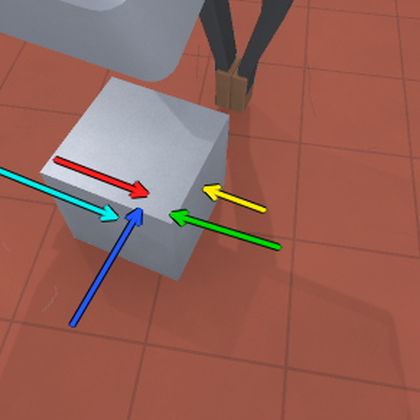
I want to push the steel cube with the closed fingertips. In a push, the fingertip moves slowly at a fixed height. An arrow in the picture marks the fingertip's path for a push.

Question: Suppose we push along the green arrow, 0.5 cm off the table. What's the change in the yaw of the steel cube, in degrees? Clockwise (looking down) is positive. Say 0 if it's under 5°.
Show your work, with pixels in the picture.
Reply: The push goes from (278, 247) to (173, 214).
In the picture, it goes mostly left.
The center of mass is at (145, 181). Projected to the push's height, it's at (150, 206).
The push's line passes through the center of mass.
Pushing left, through the center of mass, slides it with almost no turn.
Answer: 0
